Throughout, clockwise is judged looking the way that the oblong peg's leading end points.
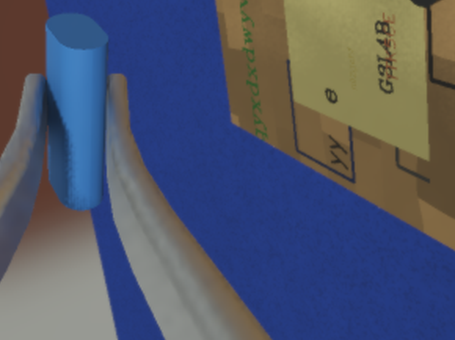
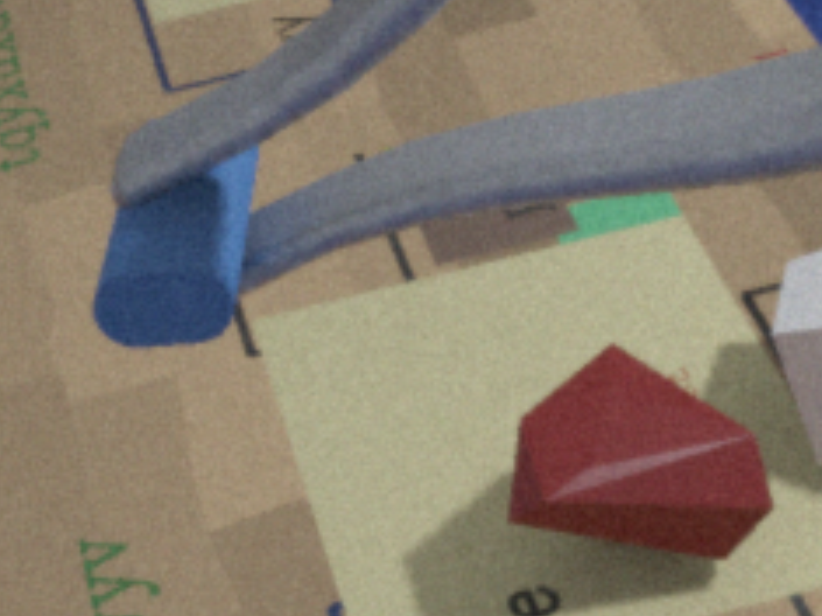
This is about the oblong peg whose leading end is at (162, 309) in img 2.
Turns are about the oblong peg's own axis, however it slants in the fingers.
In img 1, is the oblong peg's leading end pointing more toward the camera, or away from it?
Away
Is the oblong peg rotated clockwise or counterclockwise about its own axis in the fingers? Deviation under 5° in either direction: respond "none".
Counterclockwise
